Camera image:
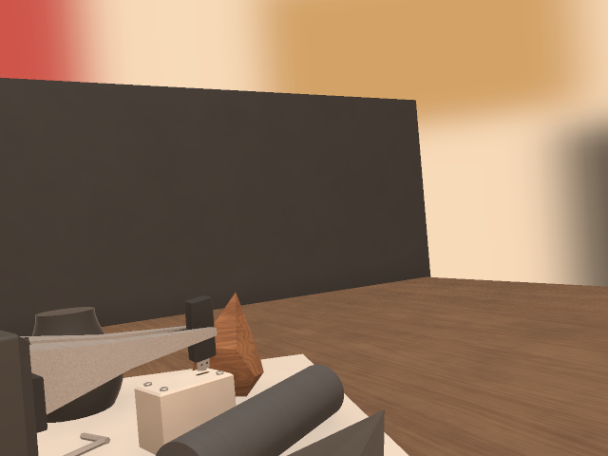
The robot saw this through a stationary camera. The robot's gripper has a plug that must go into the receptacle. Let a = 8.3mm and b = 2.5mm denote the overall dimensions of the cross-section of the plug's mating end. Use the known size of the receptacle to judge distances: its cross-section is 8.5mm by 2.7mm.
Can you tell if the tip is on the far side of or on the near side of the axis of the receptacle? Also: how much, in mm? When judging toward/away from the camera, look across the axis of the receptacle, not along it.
Unclear from this view: somewhere between 1.0 mm to the near side and 9.0 mm to the far side. A closer look or another angle would help.

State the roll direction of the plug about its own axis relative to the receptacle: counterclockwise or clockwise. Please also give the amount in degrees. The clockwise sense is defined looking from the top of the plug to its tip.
Hard to tell from this view: probably between 16° clockwise and 16° counterclockwise. I'd look again from closer, or from another side.

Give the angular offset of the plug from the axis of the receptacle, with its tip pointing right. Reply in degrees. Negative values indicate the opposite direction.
0

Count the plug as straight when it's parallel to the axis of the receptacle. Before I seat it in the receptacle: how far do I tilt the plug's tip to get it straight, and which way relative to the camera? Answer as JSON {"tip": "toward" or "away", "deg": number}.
{"tip": "toward", "deg": 11}

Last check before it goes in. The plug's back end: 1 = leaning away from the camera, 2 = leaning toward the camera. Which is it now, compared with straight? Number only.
2
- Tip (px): (203, 368)
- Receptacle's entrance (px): (202, 373)
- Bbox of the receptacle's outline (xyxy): [196, 371, 209, 375]
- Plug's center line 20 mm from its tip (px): (201, 336)
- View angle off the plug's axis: 65°
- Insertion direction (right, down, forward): [0.08, 1.00, 0.00]
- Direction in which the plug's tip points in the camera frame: [0.04, 0.98, 0.19]
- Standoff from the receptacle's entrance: 2.7 mm
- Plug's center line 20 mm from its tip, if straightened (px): (200, 334)
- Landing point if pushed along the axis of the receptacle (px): (203, 373)
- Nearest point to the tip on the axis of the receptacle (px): (202, 368)
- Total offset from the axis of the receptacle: 0.9 mm
